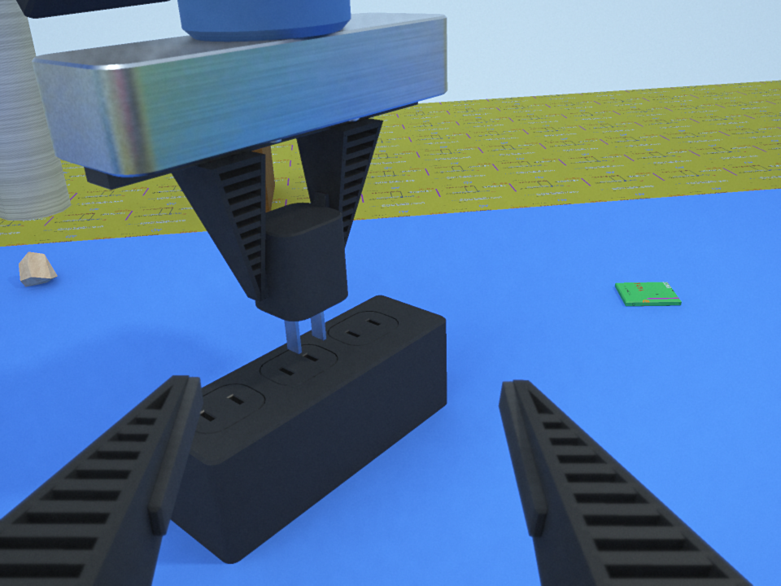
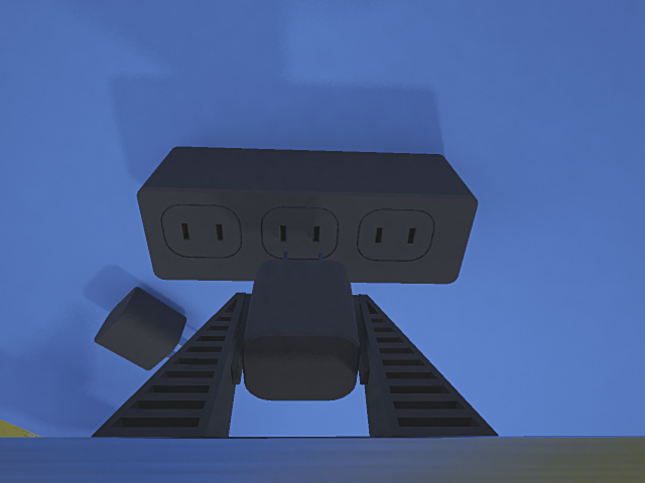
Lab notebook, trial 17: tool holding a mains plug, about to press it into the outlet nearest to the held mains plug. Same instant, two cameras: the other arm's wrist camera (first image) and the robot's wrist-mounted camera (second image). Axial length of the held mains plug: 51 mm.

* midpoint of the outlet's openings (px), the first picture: (298, 363)
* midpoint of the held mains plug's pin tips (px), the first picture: (307, 344)
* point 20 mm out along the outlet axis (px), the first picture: (293, 318)
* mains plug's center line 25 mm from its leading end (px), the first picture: (300, 285)
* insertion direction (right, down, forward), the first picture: [0.04, 0.90, 0.43]
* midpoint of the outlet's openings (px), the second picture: (299, 234)
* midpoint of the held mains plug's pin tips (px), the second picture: (303, 258)
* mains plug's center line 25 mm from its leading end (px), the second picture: (302, 303)
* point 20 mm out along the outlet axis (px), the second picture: (298, 265)
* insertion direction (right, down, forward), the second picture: [-0.03, -0.54, 0.84]
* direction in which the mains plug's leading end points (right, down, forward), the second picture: [-0.03, -0.54, 0.84]
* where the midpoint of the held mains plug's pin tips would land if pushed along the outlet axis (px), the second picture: (303, 244)
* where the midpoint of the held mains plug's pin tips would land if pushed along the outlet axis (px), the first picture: (309, 366)
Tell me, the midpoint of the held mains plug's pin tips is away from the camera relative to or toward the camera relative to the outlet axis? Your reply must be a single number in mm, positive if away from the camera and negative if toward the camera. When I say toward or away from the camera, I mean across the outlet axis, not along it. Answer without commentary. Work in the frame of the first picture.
-2.7
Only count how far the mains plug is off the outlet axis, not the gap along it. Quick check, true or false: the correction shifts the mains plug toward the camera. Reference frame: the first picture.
False
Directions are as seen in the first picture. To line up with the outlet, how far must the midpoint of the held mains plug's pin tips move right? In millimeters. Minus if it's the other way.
-4.0
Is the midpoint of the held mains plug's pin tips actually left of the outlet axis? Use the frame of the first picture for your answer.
no
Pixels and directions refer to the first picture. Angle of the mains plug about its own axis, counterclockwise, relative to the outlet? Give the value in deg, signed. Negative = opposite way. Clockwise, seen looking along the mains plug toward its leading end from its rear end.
0
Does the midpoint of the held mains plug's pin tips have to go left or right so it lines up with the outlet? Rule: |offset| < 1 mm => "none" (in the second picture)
left
